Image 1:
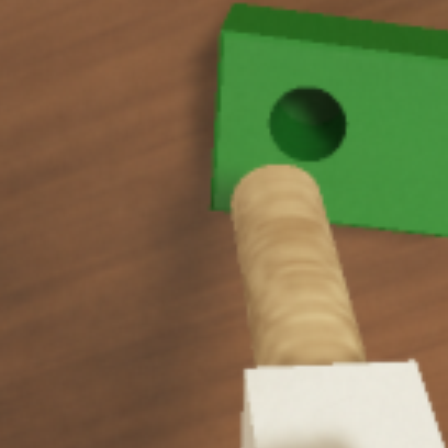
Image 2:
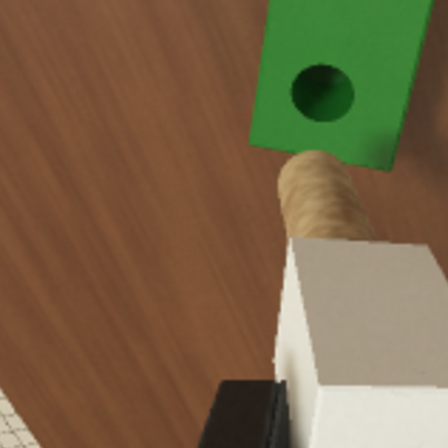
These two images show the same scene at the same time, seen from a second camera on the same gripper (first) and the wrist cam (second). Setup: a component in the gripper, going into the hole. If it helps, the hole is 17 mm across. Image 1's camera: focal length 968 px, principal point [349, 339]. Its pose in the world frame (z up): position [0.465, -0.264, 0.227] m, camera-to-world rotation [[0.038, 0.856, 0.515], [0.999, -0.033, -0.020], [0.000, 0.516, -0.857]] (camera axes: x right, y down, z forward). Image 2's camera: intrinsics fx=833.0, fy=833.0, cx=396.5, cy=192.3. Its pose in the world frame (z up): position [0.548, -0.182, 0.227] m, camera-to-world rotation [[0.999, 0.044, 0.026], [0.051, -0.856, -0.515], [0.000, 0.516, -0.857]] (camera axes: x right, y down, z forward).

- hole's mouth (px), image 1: [307, 125]
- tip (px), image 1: [276, 203]
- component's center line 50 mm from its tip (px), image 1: [317, 392]
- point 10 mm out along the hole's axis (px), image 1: [306, 140]
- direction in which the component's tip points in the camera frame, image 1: [-0.17, -0.66, 0.73]
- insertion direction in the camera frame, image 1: [0.00, -0.52, 0.86]
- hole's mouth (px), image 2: [322, 93]
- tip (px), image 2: [314, 184]
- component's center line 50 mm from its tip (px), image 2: [344, 285]
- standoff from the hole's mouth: 40 mm
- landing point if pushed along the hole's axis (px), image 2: [326, 109]
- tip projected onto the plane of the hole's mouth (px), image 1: [288, 130]

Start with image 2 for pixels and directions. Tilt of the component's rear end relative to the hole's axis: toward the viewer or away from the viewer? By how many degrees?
toward, 11.3°

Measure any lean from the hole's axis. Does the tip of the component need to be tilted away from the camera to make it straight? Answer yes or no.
no

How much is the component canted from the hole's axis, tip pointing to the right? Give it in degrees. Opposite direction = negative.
-9.3

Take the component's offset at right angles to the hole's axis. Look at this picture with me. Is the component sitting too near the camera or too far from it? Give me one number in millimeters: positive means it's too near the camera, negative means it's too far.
-4 mm

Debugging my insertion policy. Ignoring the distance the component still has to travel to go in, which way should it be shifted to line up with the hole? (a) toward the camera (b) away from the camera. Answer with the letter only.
a
